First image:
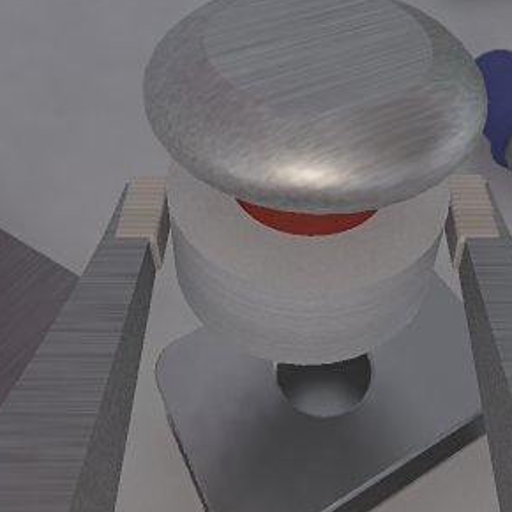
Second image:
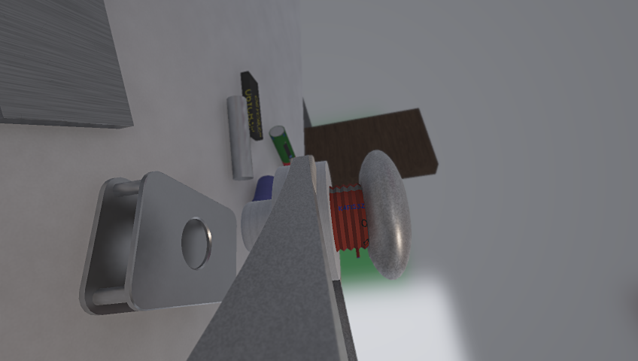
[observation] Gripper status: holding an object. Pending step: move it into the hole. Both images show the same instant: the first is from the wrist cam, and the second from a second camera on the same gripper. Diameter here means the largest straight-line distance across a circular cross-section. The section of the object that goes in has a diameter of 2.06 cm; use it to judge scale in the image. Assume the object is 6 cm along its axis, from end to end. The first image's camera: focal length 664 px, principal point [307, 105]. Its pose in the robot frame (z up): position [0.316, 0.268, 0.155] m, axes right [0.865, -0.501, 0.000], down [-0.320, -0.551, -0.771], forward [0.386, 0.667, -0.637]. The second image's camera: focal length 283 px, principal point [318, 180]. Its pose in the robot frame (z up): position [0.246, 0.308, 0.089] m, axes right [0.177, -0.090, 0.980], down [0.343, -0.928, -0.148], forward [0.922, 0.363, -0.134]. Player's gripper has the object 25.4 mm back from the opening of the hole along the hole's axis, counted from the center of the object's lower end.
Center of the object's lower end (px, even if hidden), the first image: [299, 298]
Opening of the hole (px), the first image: [323, 367]
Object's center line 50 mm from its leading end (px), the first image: [314, 96]
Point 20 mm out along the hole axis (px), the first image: [325, 315]
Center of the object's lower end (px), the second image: [250, 227]
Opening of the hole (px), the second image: [197, 243]
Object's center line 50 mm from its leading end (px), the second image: [374, 214]
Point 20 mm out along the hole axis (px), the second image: [242, 237]
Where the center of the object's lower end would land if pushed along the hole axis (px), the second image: [192, 235]
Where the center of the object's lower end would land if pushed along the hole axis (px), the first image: [300, 366]
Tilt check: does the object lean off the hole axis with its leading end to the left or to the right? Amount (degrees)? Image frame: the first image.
Left, 3°
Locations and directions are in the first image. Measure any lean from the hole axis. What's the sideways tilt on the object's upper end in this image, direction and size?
Right, 3°
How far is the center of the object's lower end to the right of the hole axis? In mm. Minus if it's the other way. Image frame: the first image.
-5
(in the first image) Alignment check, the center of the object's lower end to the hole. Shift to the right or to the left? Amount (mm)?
Right, 5 mm
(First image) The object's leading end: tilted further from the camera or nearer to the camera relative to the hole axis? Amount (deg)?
Nearer, 1°
